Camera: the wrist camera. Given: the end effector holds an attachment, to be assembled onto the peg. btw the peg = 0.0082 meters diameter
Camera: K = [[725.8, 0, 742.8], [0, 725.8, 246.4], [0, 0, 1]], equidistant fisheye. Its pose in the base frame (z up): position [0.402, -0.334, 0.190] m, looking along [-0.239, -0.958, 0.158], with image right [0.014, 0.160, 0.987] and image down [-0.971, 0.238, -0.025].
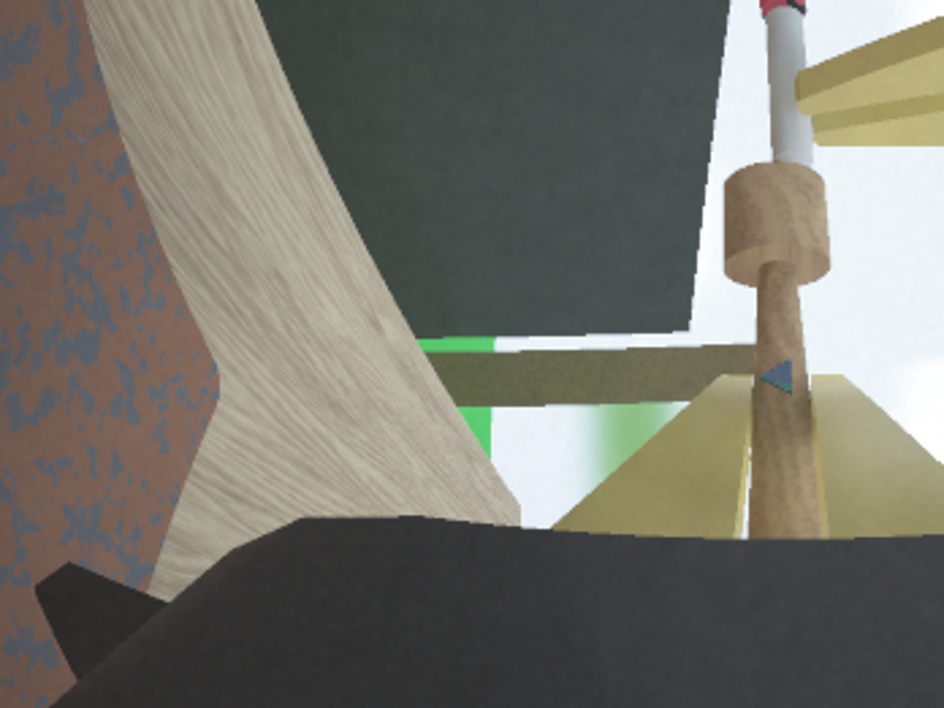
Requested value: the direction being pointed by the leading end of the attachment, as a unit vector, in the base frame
[0.77, -0.63, 0.08]
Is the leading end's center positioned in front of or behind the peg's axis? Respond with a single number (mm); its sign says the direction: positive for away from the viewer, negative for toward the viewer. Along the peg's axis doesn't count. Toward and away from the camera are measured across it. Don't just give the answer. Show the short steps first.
Leading end at x=773, y=187, peg at x=793, y=169
Gap along the axis ≈ 5.4 mm
Pushed straight on, it lands at x=772, y=162
Its miss has a component of 7.7 px toward the viewer
Scale that way ≈ 2.8 px/mm
Offset = 7.7 / 2.8 = 2.8 mm
Final answer: -2.8
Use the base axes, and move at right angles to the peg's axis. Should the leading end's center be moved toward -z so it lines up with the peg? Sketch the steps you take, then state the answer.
Move to the right ≈ 3.8 mm, along [0.07, 0.21, 0.98]
Move away from the viewer ≈ 2.8 mm, along [-0.63, -0.75, 0.20]
z: 3.8 × 0.98 + 2.8 × 0.2 = 4.3 mm
Final answer: No
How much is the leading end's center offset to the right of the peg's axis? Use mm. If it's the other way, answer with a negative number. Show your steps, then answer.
Leading end at x=773, y=187, peg at x=793, y=169
Gap along the axis ≈ 5.4 mm
Pushed straight on, it lands at x=772, y=162
Its miss has a component of 20.2 px to the left
Scale that way ≈ 5.28 px/mm
Offset = 20.2 / 5.28 = 3.8 mm
Final answer: -3.8
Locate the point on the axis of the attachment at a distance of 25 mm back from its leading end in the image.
x=778, y=315
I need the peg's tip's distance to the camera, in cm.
13.9 cm
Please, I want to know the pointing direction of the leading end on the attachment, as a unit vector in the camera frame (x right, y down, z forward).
[-0.01, -0.90, 0.44]
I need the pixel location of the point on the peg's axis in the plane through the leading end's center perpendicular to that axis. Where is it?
x=794, y=193
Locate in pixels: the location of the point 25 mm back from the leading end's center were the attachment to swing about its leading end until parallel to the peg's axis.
x=778, y=315
